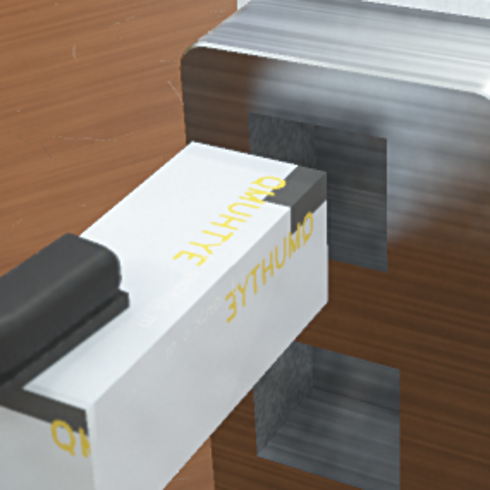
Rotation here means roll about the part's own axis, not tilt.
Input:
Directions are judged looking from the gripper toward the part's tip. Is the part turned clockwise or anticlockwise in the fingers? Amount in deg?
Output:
0.0°
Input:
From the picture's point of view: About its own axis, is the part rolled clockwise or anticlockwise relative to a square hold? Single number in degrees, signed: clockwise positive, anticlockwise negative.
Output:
0.0
